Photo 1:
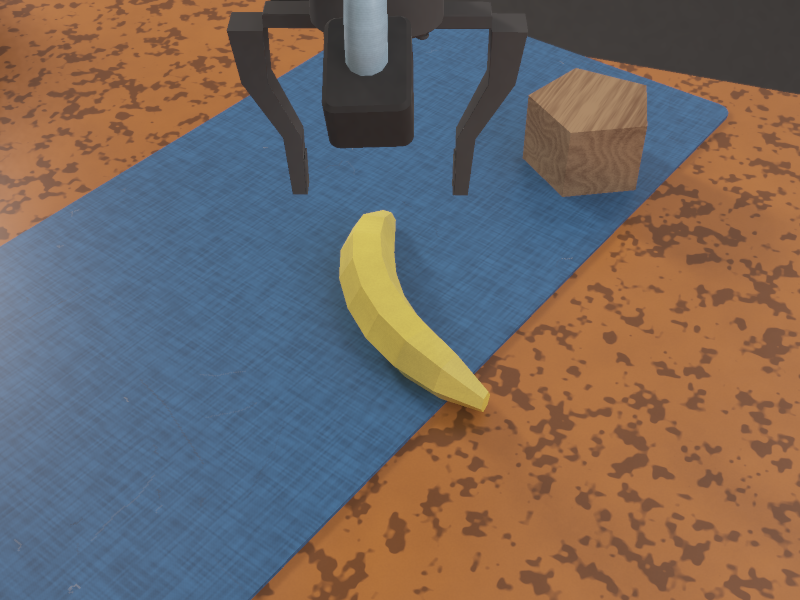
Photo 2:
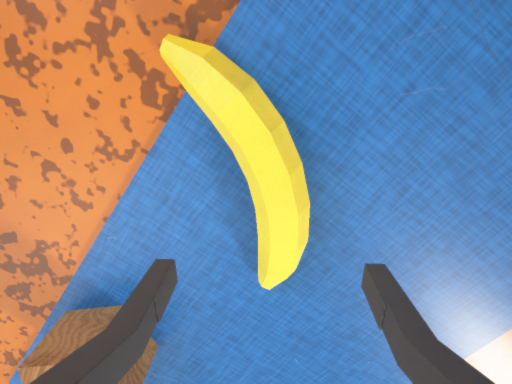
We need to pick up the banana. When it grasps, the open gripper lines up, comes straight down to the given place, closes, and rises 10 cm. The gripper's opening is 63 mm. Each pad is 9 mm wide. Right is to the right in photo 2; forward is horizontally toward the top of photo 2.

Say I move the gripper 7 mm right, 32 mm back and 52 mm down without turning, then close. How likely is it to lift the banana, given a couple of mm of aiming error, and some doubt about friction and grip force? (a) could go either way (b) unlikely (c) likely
a
